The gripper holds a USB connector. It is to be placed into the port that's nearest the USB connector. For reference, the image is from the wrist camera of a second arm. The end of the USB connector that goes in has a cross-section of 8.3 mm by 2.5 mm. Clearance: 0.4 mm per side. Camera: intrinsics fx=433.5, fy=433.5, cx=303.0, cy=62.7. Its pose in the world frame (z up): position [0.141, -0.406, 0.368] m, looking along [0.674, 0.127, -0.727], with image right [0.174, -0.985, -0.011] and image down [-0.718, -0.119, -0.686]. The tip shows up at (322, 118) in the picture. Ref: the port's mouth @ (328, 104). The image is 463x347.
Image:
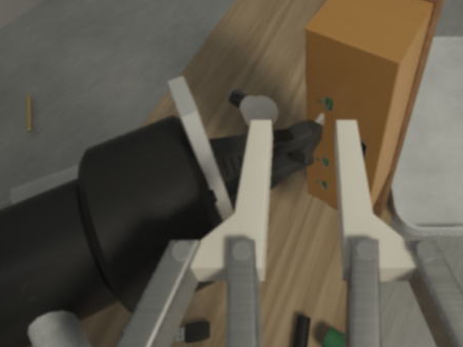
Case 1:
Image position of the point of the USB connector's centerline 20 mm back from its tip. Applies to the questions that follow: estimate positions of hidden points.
(302, 149)
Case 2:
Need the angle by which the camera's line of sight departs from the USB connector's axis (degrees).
56 deg
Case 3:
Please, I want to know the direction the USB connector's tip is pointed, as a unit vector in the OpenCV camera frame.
[0.47, -0.63, 0.62]
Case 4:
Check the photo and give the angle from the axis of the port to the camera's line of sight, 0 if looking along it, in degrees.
56 deg
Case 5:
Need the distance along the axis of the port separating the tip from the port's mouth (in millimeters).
6.4 mm
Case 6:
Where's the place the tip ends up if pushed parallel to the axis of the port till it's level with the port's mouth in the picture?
(328, 108)
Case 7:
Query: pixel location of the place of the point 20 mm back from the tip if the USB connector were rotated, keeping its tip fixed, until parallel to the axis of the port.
(301, 149)
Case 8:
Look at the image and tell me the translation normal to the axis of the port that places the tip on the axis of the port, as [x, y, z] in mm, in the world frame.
[-0.1, -0.2, 3.9]
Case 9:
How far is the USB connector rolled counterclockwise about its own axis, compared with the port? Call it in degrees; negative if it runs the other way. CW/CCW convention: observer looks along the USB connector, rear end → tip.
0
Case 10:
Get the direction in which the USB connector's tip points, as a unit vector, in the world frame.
[0.95, -0.31, -0.02]
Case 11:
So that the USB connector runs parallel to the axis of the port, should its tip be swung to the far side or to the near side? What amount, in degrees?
Near side, 2 deg
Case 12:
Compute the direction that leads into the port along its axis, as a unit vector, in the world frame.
[0.94, -0.33, 0.00]
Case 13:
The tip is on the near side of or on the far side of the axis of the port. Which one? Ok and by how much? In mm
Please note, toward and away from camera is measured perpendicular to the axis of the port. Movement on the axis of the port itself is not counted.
Far side, 3.8 mm
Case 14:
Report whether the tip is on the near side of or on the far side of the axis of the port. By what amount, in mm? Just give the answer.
Far side, 3.8 mm
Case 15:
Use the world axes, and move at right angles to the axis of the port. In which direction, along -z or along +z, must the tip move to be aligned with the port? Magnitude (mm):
+z, 3.9 mm
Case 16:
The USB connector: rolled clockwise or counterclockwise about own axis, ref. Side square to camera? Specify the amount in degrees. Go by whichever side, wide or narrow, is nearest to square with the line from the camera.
Counterclockwise, 18 deg
